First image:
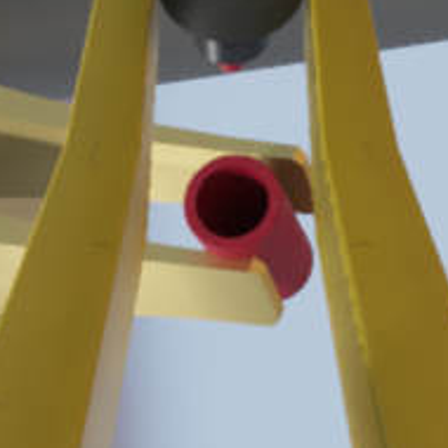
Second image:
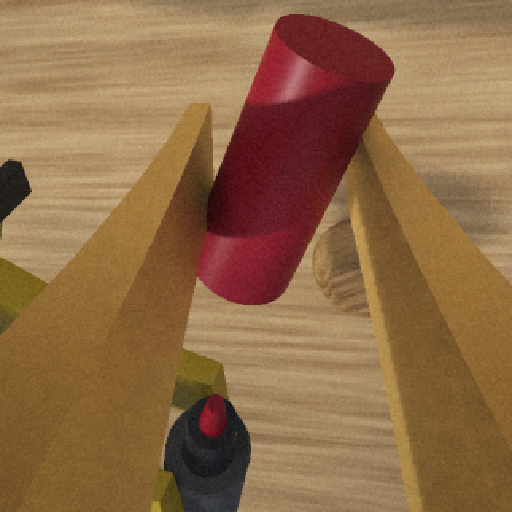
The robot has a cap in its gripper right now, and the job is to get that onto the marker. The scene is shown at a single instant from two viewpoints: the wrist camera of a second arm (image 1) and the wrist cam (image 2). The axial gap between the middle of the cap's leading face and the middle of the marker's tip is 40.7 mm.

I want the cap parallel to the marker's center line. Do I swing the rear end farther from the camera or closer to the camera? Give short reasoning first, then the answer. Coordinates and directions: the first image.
Leading end at (232, 201)
30 mm back along its center line: (264, 250)
If it were straight, that would be at (232, 277)
The difference has a component of 24.6 px farther from the camera
At about 5.5 px/mm, that's 24.6 / 5.5 = 4.5 mm
Its rear end leans asin(4.5 / 30) = 9° that way, so its leading end points closer to the camera
Answer: closer
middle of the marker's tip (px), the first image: (231, 61)
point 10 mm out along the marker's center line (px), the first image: (231, 101)
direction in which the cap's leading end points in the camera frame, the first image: [-0.19, -0.39, -0.90]
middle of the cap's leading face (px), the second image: (240, 261)
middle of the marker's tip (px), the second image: (215, 403)
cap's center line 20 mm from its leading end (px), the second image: (287, 153)
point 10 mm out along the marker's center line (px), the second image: (220, 374)
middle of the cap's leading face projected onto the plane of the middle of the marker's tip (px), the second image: (216, 402)
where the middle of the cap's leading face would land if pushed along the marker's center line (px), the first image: (232, 60)
